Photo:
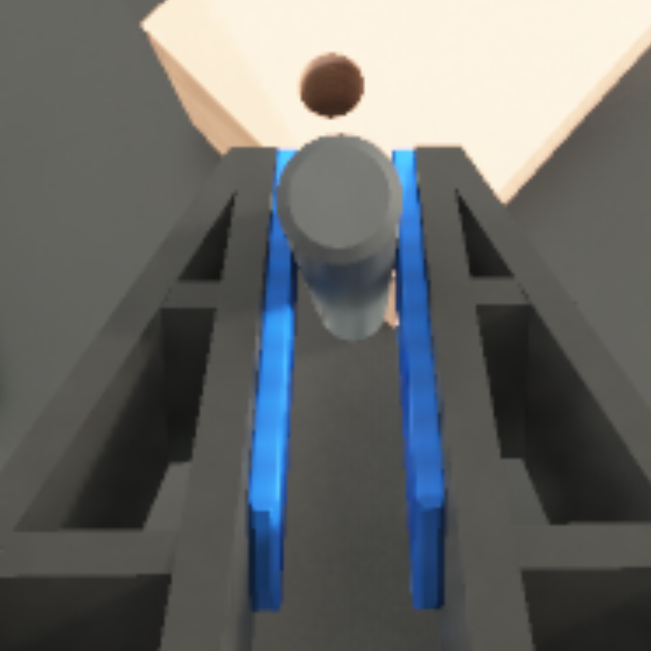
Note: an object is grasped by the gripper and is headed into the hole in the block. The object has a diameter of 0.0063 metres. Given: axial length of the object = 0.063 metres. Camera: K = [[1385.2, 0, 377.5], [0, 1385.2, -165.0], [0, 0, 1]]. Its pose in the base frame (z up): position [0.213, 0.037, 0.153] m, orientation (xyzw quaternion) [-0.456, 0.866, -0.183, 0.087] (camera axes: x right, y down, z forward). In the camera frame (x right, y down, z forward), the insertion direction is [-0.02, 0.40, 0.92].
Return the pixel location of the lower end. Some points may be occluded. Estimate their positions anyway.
[353, 304]
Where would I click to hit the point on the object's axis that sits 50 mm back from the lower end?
[343, 231]
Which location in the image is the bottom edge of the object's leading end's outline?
[352, 333]
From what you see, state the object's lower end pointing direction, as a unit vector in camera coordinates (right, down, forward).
[-0.01, 0.39, 0.92]
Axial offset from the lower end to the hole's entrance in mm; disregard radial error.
Hard to tell from nearly end-on: roughly 0 to 7 mm. A side view would settle it.
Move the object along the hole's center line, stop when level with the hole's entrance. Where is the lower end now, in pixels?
[353, 306]
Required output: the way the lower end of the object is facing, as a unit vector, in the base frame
[0.00, -0.01, -1.00]
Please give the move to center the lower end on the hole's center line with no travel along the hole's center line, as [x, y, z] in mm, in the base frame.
[18.4, -9.9, 0.0]
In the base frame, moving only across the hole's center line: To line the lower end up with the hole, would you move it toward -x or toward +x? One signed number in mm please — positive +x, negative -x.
18.4
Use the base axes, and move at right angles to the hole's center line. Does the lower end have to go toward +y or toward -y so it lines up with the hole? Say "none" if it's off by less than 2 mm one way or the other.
-y
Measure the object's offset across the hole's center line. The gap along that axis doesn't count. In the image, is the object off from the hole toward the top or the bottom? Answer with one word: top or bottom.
bottom
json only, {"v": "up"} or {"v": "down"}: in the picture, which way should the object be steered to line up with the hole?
{"v": "up"}
